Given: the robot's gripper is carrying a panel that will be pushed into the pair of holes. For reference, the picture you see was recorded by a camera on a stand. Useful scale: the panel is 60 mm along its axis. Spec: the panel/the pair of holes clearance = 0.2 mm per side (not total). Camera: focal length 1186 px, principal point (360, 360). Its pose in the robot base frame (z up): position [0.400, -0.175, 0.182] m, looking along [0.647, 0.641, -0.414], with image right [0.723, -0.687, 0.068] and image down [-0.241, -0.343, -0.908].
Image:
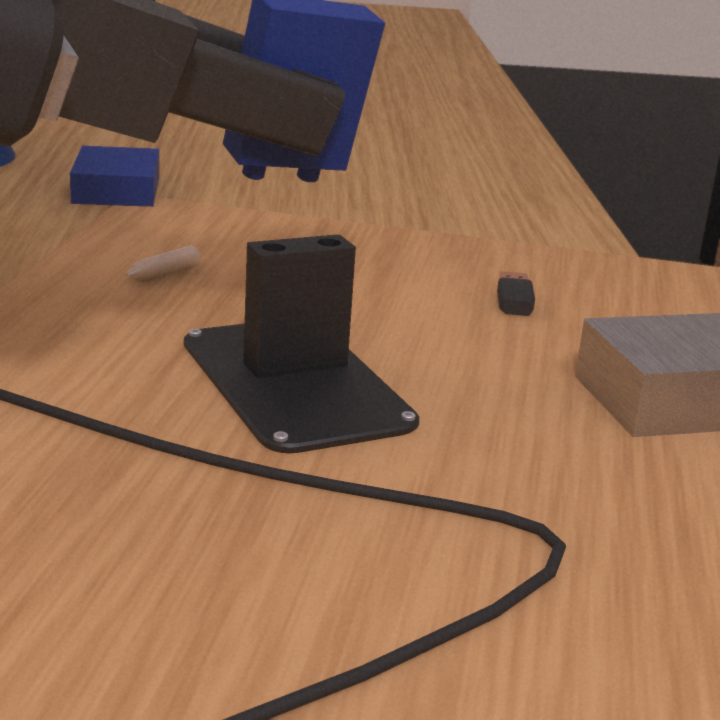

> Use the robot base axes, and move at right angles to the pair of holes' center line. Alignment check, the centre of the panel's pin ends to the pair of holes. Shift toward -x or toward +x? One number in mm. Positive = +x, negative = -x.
-2.5
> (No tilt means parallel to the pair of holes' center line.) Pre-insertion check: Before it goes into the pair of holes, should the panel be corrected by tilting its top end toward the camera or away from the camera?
Its top end should be tilted 7° away from the camera.
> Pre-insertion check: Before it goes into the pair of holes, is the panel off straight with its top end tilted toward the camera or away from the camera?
Its top end is tilted 7° toward the camera.
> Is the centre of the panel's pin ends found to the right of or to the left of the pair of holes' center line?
Left
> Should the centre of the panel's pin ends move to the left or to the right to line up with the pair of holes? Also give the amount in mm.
8.4 mm right
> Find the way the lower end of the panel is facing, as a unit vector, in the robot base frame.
[-0.06, 0.21, -0.98]
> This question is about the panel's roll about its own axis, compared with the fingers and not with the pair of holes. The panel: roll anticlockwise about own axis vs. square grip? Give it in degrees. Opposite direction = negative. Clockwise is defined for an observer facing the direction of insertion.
0
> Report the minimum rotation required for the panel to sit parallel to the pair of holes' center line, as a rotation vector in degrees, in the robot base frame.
[-12, -3, 0]
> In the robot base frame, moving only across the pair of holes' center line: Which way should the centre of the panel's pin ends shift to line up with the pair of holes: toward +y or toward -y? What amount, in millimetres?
15.5 mm -y
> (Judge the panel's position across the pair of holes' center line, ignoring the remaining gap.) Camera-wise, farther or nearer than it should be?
Farther
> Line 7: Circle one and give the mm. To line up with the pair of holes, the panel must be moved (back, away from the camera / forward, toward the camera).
Forward, toward the camera, 13.3 mm
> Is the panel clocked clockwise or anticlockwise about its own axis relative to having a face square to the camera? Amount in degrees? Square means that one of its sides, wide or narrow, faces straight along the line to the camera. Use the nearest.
27° anticlockwise
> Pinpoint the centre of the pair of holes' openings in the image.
(301, 244)
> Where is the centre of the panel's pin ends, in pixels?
(280, 177)
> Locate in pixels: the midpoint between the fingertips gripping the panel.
(313, 106)
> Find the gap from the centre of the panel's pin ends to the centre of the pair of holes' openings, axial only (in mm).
19.6
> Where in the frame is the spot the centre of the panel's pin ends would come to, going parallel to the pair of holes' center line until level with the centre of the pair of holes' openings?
(278, 231)
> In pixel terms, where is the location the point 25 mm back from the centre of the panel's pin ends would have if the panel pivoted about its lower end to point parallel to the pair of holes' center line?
(283, 104)
